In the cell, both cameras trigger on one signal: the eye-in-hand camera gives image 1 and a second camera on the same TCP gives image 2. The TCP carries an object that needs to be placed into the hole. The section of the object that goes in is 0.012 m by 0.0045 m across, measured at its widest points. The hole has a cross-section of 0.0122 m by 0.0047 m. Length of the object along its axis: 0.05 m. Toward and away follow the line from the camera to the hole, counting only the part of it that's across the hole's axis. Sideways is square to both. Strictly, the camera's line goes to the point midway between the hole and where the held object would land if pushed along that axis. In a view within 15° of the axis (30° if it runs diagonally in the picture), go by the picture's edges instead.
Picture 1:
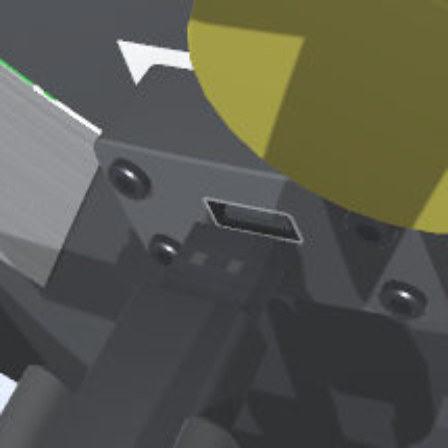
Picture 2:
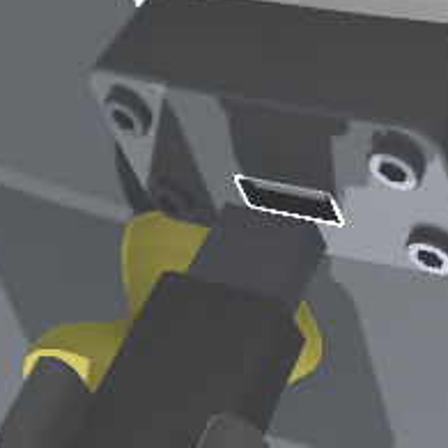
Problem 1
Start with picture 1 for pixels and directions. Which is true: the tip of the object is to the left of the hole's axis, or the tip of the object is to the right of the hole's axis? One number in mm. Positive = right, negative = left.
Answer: 0.0

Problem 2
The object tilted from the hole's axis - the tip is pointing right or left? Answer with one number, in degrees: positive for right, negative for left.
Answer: 0

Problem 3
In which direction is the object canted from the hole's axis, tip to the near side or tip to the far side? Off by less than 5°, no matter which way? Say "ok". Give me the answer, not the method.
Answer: ok
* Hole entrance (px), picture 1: [252, 220]
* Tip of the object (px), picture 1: [241, 241]
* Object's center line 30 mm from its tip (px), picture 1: [142, 436]
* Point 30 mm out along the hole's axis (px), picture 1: [154, 410]
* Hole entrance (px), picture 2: [288, 200]
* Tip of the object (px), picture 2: [276, 223]
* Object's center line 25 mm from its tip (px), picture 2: [186, 399]
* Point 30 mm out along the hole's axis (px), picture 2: [181, 410]
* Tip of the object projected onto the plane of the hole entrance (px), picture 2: [288, 200]
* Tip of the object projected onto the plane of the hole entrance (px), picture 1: [252, 220]
